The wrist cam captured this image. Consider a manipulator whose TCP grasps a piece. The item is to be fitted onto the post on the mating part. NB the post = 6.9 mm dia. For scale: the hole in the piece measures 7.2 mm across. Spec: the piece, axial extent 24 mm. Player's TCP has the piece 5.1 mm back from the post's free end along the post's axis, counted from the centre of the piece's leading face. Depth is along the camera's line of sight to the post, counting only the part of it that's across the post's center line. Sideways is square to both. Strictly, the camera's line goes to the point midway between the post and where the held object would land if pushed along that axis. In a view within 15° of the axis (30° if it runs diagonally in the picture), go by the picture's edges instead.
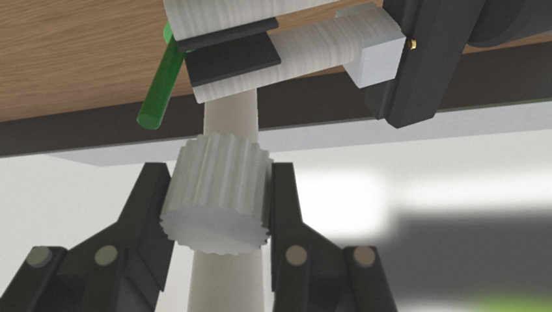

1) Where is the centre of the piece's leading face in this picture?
(227, 164)

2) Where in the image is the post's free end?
(147, 123)

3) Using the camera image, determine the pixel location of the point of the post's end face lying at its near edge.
(148, 117)

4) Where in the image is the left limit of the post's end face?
(138, 120)

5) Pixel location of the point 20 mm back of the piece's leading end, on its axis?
(217, 220)

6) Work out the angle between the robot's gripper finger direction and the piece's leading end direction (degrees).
6°

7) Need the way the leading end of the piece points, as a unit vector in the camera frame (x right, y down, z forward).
[0.06, -0.78, 0.63]

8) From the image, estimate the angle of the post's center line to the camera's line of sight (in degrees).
53°

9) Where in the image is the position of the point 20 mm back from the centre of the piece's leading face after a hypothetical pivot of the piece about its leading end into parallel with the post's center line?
(216, 221)

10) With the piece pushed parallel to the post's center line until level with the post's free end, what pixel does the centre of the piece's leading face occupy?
(229, 152)

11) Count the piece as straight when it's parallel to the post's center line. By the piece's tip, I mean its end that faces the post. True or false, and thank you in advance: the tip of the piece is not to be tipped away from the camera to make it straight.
True

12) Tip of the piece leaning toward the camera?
No

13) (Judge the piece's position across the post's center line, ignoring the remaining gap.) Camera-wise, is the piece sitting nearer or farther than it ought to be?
farther

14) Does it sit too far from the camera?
Yes.
